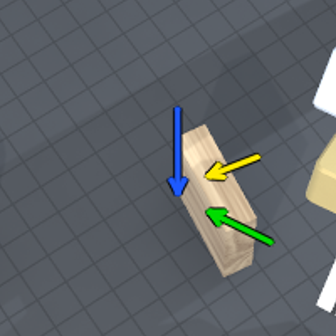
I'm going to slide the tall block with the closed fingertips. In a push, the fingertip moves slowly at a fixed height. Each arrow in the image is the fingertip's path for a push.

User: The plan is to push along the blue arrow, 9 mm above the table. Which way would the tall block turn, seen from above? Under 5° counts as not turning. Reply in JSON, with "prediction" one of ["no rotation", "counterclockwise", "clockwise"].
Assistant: {"prediction": "counterclockwise"}
